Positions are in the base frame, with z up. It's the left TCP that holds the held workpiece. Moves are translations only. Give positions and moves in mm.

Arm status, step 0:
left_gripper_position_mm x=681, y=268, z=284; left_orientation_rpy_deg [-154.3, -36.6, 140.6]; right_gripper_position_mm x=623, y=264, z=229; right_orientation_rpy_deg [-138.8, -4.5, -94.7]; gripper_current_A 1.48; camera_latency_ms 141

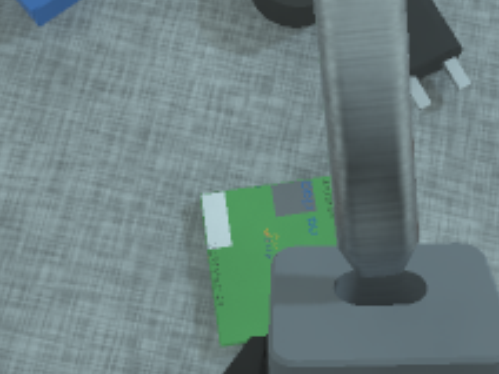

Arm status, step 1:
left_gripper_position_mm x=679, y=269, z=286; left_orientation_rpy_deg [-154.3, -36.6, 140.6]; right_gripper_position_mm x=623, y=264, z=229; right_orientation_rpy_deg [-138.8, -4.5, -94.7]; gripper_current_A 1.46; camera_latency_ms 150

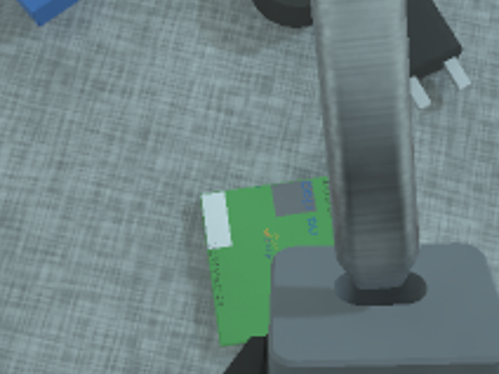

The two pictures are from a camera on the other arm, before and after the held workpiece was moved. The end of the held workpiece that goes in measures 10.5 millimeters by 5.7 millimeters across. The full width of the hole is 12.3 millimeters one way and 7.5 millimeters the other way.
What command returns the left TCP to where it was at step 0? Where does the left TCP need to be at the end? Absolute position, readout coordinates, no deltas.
x=681, y=268, z=284
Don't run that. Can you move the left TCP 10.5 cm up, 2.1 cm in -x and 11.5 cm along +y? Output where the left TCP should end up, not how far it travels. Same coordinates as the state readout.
x=658, y=384, z=391
